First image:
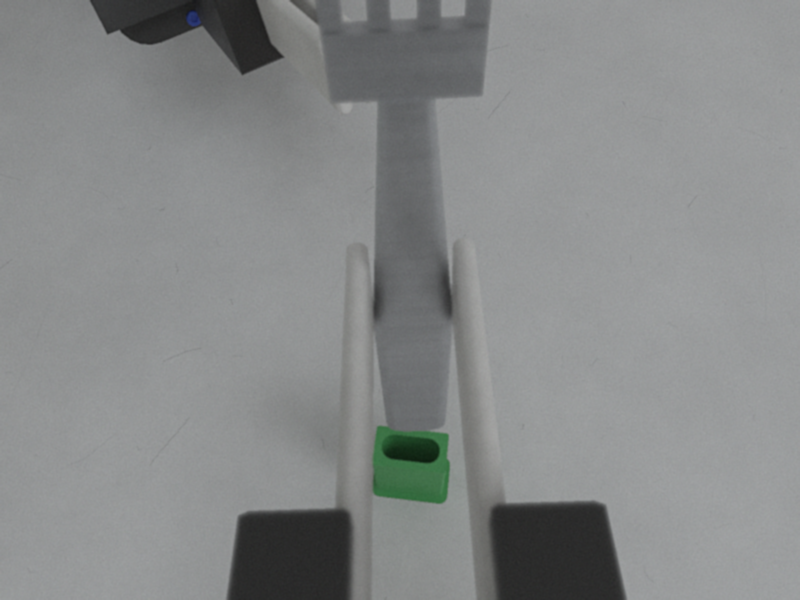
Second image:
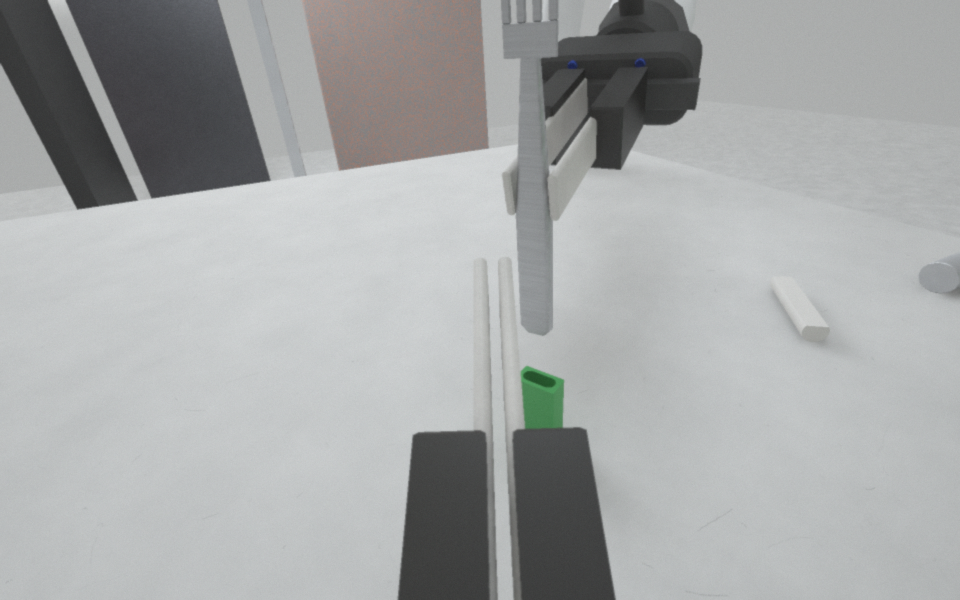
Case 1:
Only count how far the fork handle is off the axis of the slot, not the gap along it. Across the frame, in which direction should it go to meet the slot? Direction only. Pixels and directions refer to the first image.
left
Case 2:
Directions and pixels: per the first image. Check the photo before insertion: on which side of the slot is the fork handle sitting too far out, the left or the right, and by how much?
The right, 1.5 mm
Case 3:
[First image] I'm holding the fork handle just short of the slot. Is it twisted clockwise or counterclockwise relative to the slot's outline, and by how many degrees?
Counterclockwise, 8 degrees.
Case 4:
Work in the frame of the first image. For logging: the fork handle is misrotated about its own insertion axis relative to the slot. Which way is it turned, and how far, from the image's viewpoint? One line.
counterclockwise 8 degrees
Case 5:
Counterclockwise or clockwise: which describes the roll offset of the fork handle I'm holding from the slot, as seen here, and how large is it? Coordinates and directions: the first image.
Counterclockwise, 8°.
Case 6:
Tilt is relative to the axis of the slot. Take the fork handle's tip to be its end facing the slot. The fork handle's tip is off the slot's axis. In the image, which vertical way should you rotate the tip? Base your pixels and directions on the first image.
Up
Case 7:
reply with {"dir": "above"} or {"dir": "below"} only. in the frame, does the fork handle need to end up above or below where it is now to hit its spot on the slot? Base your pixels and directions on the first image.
{"dir": "above"}
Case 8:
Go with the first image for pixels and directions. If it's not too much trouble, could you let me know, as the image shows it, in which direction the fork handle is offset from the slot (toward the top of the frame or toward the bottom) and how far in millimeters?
Toward the bottom of the frame, 0.8 mm
